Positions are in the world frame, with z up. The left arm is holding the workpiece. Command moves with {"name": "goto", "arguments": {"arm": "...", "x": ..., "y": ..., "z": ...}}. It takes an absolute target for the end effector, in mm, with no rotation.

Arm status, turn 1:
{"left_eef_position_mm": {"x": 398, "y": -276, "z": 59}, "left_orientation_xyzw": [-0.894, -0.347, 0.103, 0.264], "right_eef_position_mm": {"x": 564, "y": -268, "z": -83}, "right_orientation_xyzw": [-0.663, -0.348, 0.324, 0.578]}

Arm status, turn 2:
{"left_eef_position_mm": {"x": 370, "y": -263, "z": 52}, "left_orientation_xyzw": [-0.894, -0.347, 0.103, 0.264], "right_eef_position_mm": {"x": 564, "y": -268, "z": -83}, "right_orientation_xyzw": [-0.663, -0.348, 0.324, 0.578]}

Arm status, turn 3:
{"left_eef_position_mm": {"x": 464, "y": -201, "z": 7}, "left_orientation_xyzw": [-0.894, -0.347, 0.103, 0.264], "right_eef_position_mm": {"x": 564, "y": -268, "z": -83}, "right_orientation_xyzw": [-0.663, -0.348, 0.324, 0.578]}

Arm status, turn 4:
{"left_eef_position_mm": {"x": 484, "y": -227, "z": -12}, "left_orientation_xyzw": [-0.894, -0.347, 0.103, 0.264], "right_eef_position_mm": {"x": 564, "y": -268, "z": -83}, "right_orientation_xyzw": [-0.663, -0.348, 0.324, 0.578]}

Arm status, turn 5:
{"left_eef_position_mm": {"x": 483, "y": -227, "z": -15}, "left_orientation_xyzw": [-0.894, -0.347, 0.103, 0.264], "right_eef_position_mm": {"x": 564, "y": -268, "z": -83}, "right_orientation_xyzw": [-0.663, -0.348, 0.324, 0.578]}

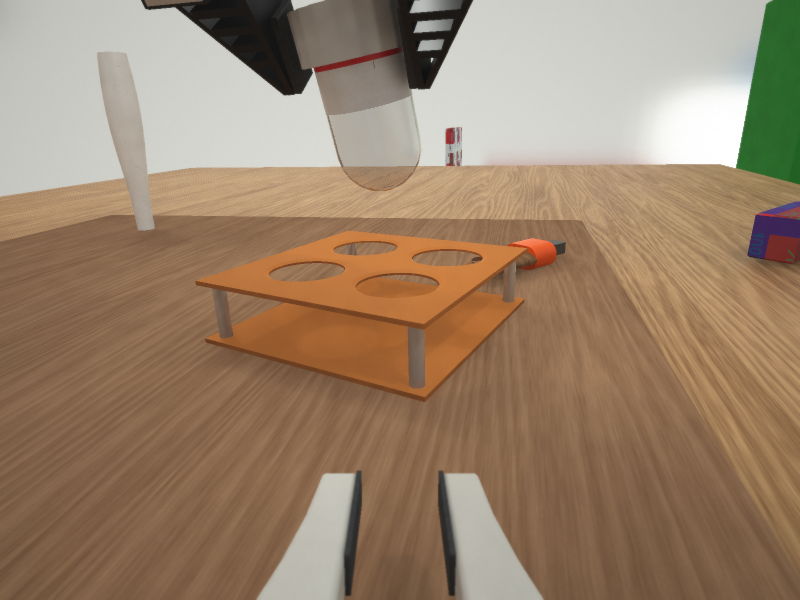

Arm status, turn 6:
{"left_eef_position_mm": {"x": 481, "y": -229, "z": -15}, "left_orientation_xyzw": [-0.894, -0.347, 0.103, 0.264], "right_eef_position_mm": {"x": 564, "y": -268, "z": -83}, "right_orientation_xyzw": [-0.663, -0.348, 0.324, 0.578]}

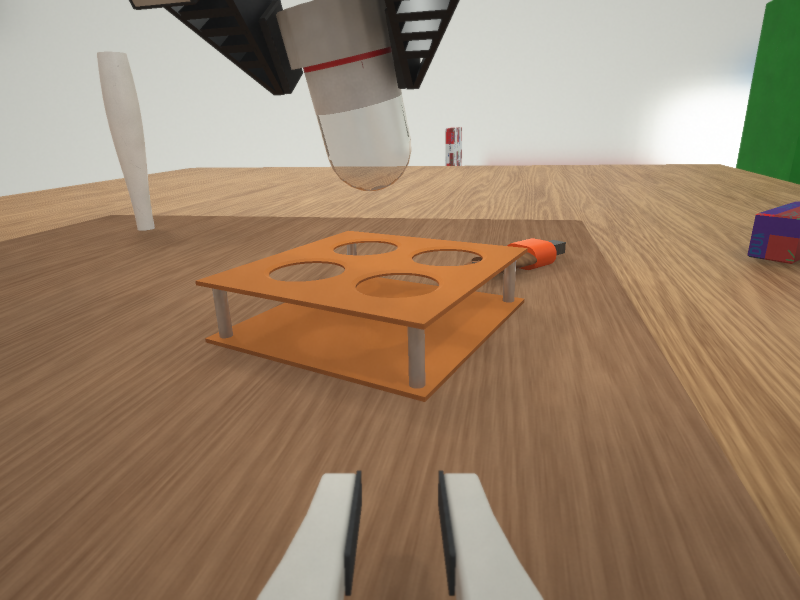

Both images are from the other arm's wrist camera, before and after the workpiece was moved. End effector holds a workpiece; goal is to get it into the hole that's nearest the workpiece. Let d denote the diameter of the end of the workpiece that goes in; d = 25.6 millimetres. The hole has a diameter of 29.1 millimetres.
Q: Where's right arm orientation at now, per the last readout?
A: [-0.663, -0.348, 0.324, 0.578]
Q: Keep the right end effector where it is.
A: {"name": "goto", "arguments": {"arm": "right", "x": 564, "y": -268, "z": -83}}
